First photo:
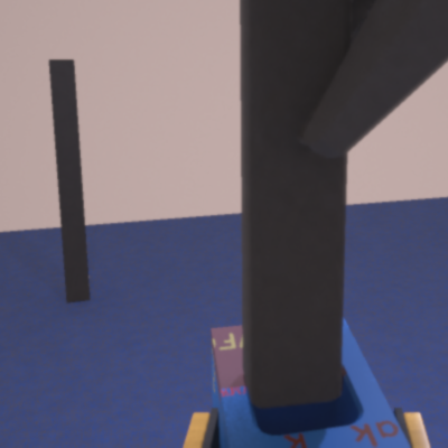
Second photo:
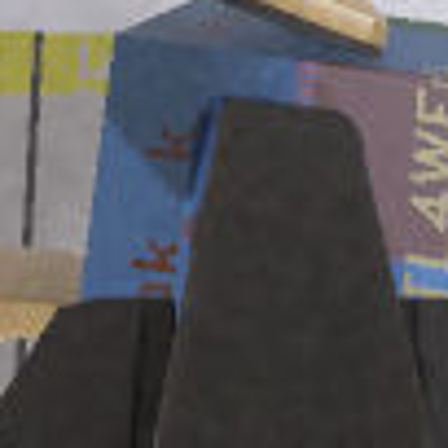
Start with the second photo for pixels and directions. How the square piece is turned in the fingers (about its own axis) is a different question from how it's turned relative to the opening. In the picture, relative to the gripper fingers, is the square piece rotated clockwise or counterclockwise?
It's rotated clockwise.
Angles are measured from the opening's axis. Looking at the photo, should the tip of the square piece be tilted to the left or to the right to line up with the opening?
To the right.
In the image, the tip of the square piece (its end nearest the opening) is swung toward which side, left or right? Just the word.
left
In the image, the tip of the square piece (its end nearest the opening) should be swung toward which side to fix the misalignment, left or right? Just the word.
right
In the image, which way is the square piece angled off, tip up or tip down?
Tip up
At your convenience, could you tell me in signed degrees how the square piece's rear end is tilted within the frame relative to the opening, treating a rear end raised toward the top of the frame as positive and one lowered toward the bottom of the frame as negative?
-2°
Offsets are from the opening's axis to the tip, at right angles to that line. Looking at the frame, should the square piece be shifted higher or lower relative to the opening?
Lower
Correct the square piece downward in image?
Yes
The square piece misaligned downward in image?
No
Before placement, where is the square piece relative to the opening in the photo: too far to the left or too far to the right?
It's too far to the right.
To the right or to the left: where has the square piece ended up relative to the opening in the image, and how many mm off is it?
To the right, 1 mm
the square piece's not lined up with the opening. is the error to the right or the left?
to the right
